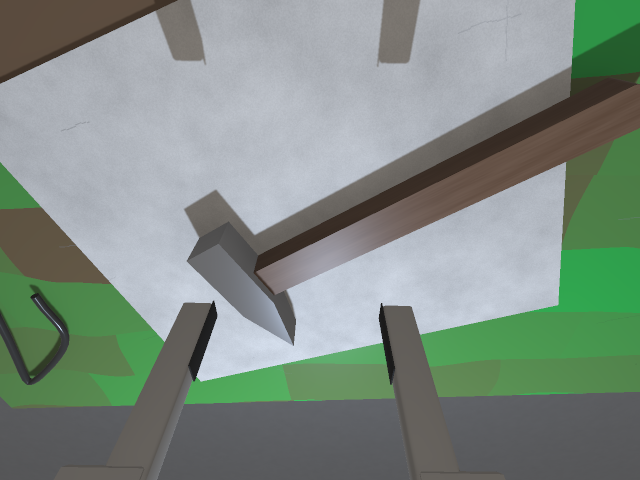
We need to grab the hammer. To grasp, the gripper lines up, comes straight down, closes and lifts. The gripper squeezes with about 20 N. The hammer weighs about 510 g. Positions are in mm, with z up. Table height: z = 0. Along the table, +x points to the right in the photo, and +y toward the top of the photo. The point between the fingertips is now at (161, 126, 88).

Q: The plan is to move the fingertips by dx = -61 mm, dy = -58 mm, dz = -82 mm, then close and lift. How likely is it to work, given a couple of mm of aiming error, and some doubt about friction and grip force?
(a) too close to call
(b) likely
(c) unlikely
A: c

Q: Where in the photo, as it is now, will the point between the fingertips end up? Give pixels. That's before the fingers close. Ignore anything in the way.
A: (225, 284)
